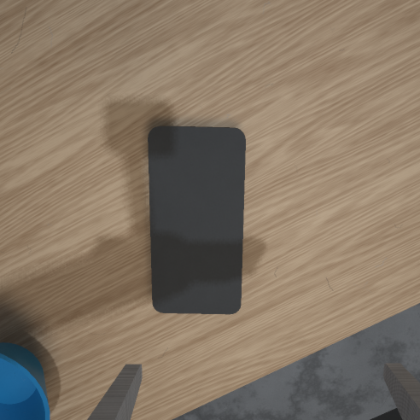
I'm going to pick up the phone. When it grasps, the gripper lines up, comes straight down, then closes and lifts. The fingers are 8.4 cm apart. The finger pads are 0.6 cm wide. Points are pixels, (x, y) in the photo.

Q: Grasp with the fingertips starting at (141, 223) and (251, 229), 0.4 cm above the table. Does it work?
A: Yes
